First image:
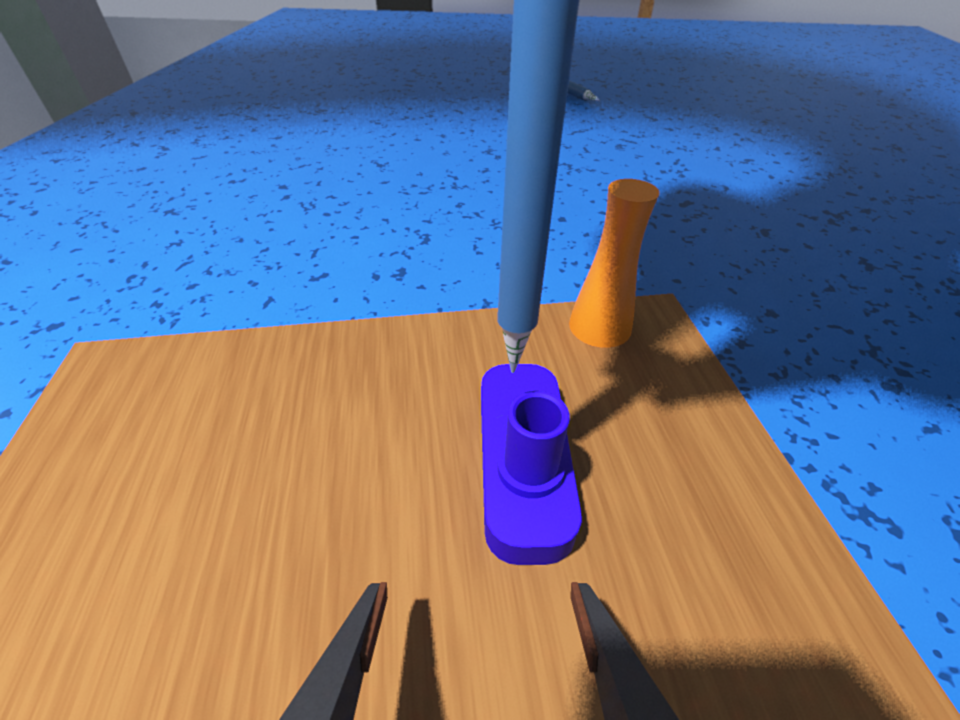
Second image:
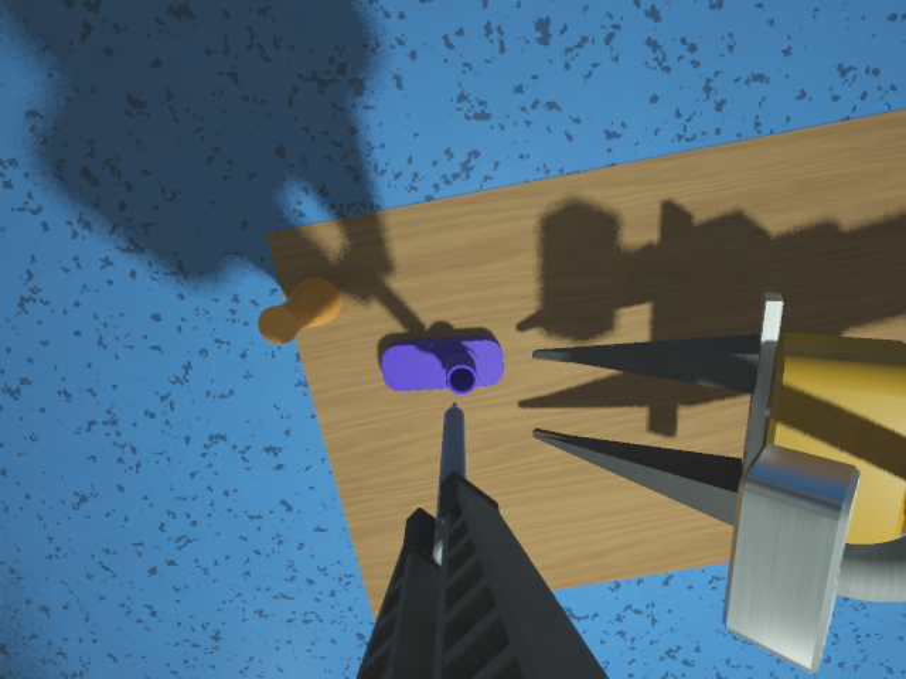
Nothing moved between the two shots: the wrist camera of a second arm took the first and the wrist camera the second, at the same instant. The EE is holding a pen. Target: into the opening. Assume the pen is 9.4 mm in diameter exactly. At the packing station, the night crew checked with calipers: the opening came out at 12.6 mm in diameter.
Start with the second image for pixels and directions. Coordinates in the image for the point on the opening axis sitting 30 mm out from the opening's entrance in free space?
x=463, y=402
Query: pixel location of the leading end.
x=454, y=402
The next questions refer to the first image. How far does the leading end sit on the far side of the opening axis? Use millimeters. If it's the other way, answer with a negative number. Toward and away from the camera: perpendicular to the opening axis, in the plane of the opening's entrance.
3
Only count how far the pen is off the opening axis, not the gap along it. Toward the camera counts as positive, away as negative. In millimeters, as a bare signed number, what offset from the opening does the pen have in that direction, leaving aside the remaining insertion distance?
-3
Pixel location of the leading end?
x=513, y=371
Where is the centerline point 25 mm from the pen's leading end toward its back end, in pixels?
x=520, y=292
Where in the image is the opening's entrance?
x=538, y=412
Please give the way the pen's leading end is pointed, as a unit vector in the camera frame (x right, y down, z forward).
[-0.01, 0.72, 0.70]
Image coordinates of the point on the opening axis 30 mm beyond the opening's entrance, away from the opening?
x=551, y=329
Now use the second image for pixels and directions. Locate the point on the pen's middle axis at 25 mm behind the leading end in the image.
x=454, y=423
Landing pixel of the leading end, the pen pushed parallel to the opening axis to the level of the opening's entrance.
x=454, y=393
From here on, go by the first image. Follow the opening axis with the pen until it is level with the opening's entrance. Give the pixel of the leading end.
x=510, y=400
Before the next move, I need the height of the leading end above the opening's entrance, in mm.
12
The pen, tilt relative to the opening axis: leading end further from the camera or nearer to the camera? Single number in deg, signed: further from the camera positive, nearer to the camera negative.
-1
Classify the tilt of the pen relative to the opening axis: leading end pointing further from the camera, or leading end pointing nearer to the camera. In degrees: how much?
1° nearer
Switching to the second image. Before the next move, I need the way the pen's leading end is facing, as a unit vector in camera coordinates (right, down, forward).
[0.01, -0.24, 0.97]
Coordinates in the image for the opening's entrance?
x=461, y=380
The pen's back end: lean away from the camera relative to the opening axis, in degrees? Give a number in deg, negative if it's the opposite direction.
0
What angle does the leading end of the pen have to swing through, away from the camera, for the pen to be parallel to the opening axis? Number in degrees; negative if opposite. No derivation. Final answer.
0
